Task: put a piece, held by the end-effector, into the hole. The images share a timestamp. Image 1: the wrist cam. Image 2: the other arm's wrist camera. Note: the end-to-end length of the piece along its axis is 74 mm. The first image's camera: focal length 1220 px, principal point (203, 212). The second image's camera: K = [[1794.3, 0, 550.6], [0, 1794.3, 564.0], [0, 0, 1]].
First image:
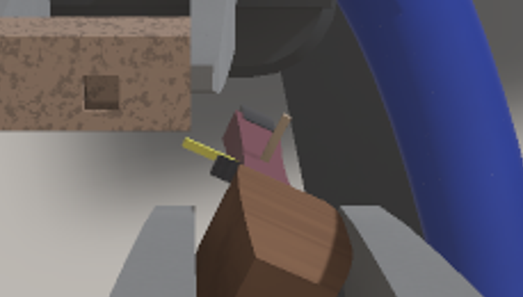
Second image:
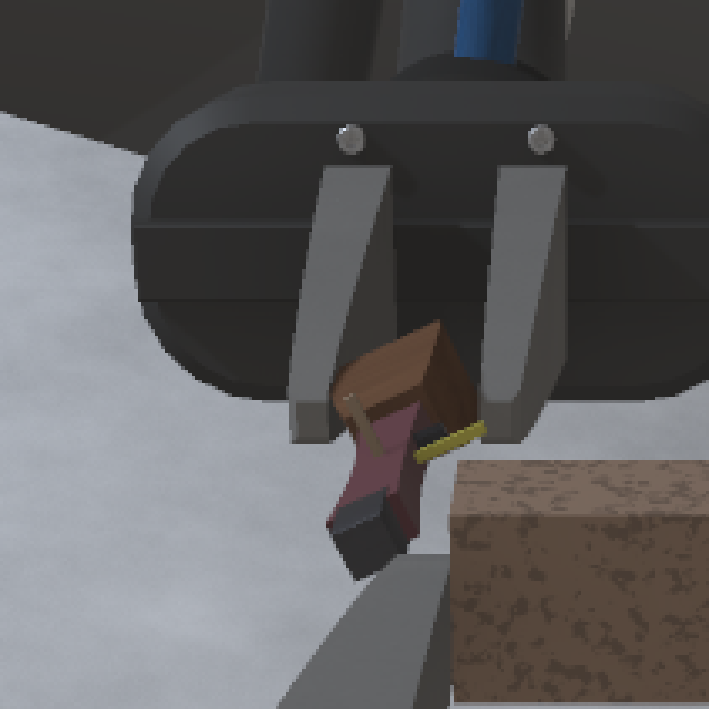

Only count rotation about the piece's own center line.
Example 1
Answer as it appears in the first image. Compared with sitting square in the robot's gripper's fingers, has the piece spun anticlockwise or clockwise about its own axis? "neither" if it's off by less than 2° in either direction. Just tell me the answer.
Clockwise
